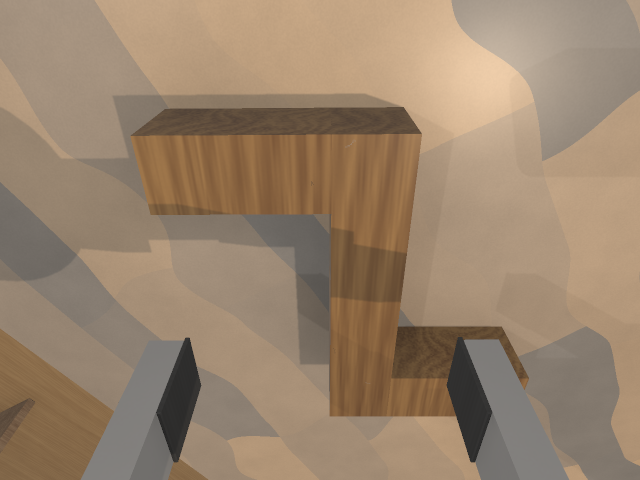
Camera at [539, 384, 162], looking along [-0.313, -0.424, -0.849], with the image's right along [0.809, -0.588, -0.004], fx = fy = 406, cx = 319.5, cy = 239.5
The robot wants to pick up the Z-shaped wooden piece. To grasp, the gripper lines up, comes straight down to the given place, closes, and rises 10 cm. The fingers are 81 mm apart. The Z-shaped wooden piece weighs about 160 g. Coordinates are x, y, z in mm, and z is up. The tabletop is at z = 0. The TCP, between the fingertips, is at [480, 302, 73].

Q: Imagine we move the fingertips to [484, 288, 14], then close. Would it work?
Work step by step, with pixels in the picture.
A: Open fingertips: [258, 275] and [437, 274]
Their height above the table: 14 mm
Way in: clear.
The fingers overlap it by 20 mm from their tips.
Width at the pads: 28 mm
Once gripped, the pads press on it head-on.
Weight: about 160 g
Center of mass: [361, 282], 1 mm horizontally from the middle of where it's gripped
The pads can hold that.
Answer: Yes.
